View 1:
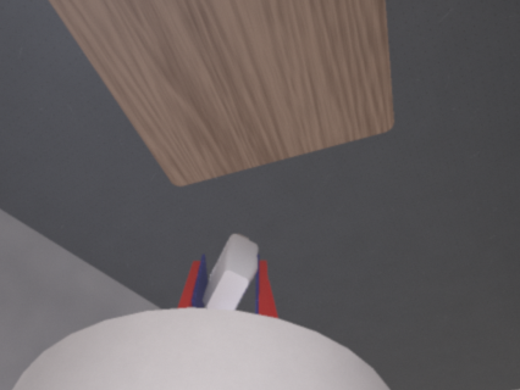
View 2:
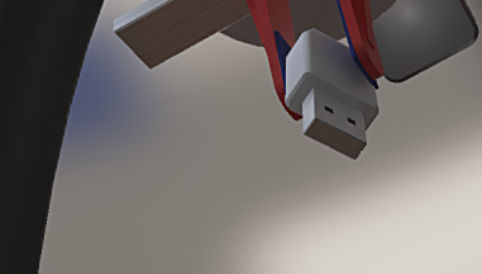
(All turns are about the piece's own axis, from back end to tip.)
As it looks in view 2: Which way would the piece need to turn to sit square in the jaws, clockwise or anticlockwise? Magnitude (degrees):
clockwise, 28°
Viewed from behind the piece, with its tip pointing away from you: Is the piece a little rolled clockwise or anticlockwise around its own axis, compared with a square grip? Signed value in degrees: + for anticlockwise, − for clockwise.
-28
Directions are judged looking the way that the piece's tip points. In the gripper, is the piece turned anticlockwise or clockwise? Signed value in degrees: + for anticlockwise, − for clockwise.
-28
